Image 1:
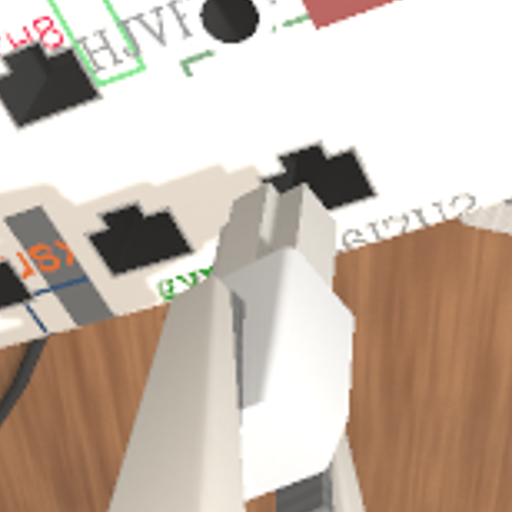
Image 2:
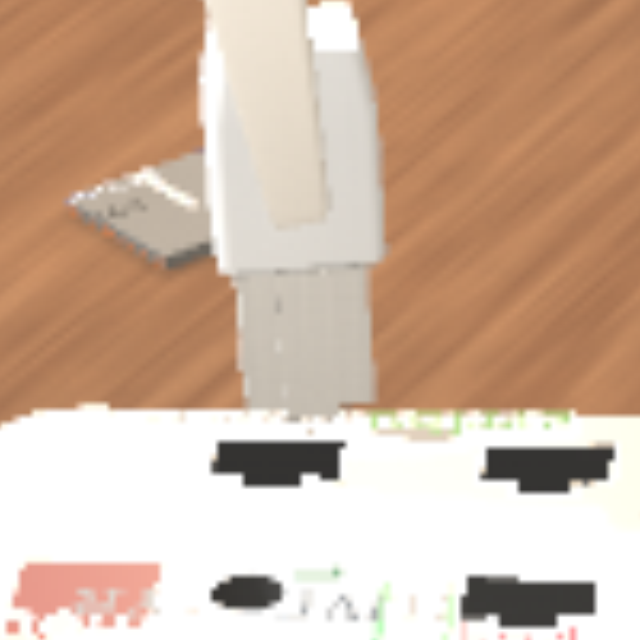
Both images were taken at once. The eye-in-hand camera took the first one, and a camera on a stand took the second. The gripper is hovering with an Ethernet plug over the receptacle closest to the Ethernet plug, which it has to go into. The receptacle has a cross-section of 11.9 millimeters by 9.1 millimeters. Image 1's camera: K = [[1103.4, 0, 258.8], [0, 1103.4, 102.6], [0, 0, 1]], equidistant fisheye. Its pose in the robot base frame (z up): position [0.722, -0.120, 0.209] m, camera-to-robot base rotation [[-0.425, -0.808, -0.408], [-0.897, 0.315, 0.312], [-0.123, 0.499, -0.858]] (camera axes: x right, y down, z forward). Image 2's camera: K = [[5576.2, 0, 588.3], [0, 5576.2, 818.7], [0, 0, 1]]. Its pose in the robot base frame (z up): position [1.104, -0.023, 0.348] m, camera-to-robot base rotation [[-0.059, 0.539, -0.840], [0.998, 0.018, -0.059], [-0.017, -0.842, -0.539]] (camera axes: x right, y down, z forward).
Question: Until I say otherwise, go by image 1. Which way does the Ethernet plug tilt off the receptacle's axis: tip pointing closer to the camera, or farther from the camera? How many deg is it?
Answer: 0 degrees

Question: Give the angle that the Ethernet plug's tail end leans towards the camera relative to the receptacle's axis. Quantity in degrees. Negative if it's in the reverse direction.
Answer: 0

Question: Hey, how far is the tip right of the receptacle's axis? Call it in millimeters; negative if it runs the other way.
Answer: -3.8

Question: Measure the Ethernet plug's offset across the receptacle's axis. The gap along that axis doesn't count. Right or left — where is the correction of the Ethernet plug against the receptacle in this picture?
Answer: Right

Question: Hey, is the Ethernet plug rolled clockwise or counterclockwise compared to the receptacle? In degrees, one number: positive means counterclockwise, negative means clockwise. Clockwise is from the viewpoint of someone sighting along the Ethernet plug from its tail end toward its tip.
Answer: 10
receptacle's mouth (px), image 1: (318, 187)
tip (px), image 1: (279, 223)
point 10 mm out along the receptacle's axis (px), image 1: (311, 237)
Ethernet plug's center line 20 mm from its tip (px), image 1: (261, 341)
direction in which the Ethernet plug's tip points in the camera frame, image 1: [0.10, -0.50, 0.86]
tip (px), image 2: (308, 392)
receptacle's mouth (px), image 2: (277, 459)
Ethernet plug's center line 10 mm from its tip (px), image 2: (301, 294)
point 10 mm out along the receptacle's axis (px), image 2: (272, 363)
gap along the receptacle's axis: 8.0 mm
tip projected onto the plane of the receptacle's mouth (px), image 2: (312, 469)
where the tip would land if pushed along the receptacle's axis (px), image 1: (286, 184)
